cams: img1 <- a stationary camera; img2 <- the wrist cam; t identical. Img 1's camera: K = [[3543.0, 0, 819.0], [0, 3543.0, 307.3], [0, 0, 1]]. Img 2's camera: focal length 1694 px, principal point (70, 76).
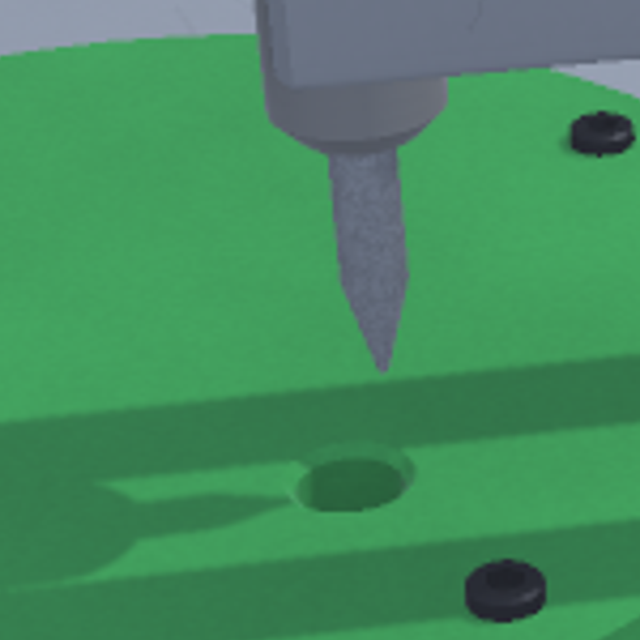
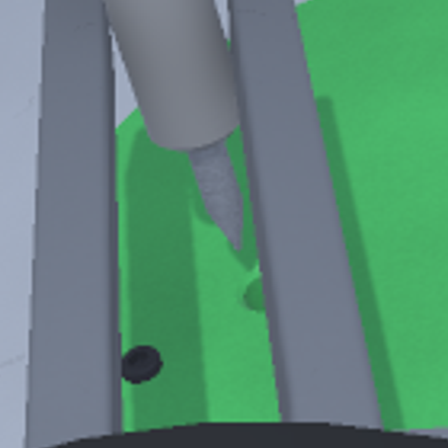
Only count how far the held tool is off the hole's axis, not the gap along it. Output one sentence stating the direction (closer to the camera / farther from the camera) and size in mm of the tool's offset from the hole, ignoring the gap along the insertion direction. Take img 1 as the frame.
The tool is 1.5 mm closer to the camera.

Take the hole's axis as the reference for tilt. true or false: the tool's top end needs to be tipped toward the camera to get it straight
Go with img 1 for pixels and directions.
true

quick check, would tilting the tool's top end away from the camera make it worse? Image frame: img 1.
yes

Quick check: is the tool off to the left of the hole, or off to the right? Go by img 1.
It's off to the right.

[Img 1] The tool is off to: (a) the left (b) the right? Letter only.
b
